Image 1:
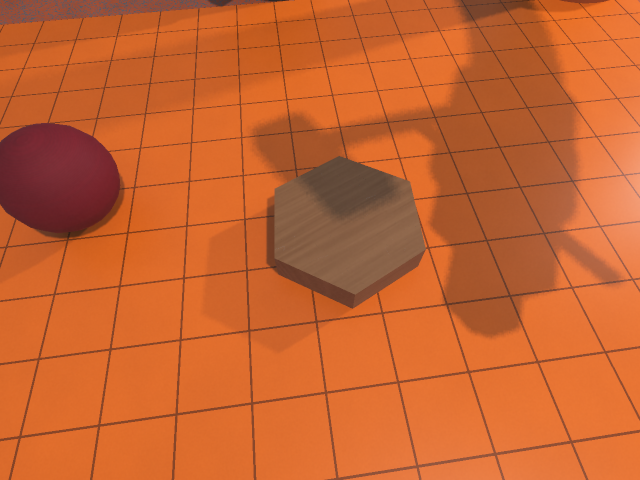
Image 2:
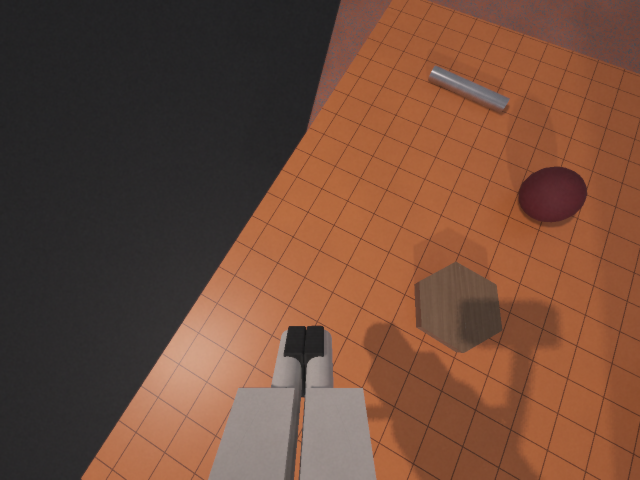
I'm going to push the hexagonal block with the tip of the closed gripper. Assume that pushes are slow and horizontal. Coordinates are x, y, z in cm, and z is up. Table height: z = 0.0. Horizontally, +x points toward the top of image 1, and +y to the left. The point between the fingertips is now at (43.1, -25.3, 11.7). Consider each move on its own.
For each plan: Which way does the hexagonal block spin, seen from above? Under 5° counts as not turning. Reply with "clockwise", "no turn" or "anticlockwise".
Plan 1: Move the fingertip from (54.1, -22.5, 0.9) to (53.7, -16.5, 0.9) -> anticlockwise
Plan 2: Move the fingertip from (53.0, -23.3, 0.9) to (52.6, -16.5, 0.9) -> anticlockwise
